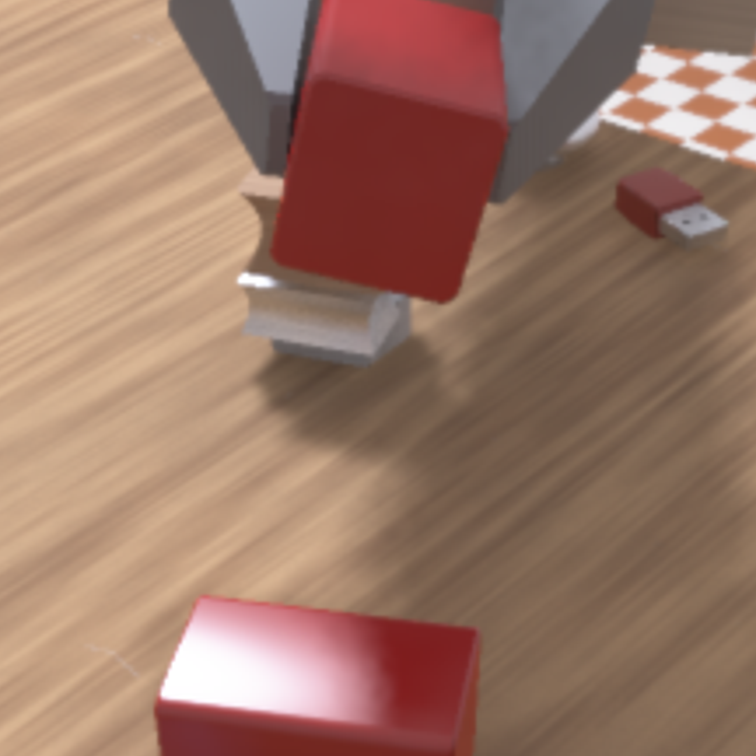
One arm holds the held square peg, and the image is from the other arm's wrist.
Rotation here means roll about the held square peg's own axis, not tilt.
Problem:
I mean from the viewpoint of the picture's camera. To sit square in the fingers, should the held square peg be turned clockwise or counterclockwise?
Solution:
counterclockwise
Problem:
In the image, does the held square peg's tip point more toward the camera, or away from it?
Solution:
toward
